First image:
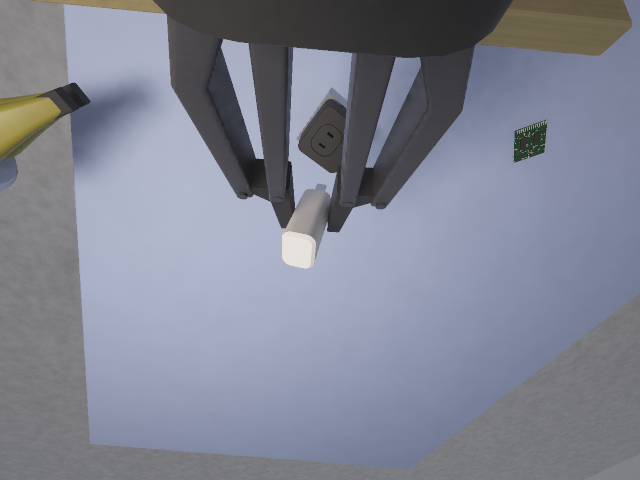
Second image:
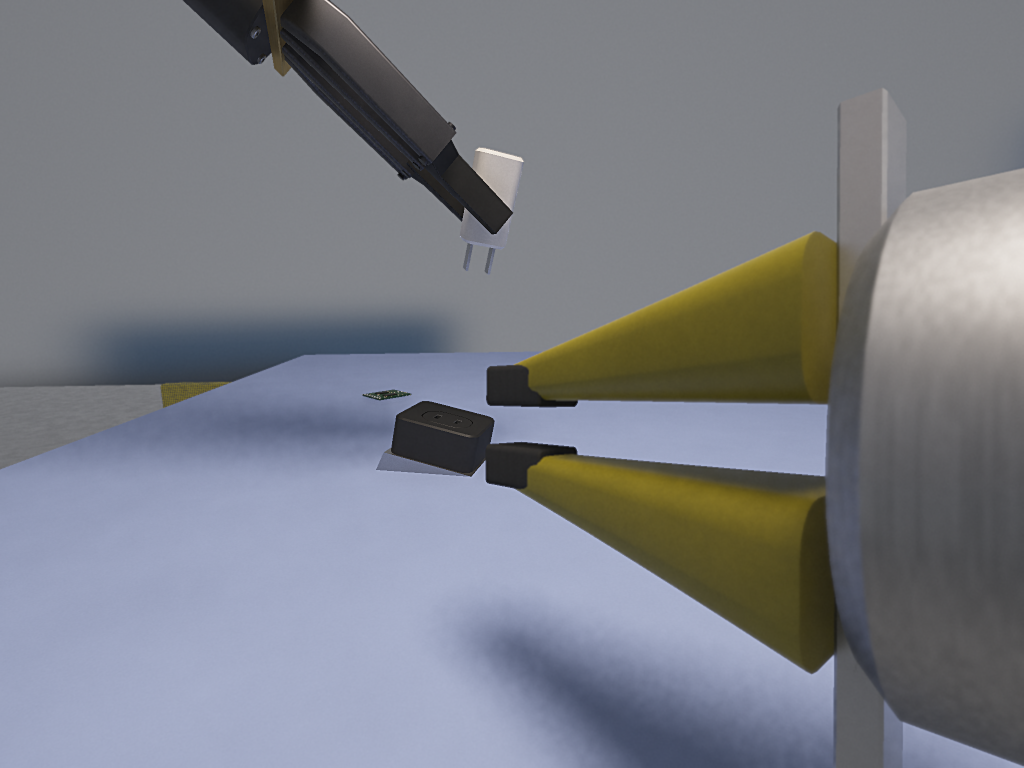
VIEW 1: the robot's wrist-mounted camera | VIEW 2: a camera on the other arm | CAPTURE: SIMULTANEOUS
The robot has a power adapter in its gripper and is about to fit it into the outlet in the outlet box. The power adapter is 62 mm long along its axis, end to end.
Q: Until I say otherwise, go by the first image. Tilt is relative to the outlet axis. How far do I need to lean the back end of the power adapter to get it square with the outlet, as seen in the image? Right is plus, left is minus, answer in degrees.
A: 8.6°
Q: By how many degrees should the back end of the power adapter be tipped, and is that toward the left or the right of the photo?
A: 8.6°, toward the right.
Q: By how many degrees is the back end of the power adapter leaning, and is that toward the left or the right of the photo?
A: 8.6°, toward the left.
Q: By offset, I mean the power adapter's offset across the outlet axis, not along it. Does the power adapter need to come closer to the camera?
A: Yes.
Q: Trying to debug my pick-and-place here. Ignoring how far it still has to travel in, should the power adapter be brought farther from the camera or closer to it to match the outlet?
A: Closer
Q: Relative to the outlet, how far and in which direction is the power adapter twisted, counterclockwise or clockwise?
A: It's twisted 33.1° counterclockwise.
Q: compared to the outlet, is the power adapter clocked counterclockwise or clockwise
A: counterclockwise
